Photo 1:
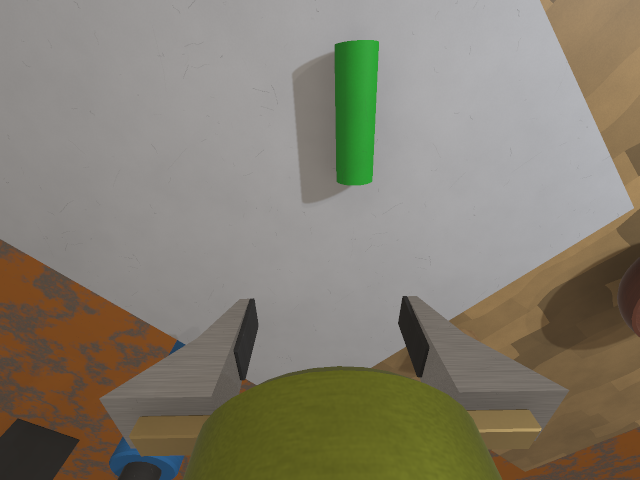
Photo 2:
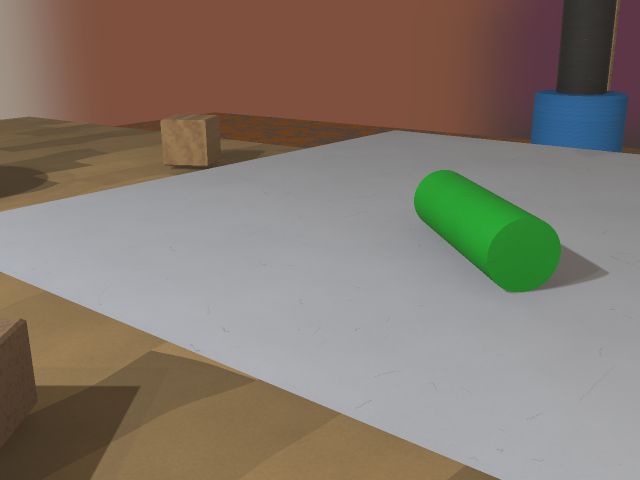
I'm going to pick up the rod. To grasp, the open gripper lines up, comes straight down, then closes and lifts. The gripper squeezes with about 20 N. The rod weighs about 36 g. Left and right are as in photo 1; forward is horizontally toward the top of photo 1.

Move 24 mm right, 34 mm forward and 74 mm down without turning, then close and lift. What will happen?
The fingers miss it, and close on air.

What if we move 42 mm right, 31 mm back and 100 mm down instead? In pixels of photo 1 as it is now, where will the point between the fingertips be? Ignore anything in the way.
[373, 254]

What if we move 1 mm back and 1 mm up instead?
[328, 314]

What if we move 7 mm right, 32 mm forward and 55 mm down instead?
[337, 201]

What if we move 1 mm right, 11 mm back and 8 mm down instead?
[329, 315]

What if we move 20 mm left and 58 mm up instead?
[263, 465]

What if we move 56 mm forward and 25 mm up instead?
[334, 219]

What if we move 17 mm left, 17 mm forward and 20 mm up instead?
[283, 314]

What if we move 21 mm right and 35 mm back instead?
[369, 361]
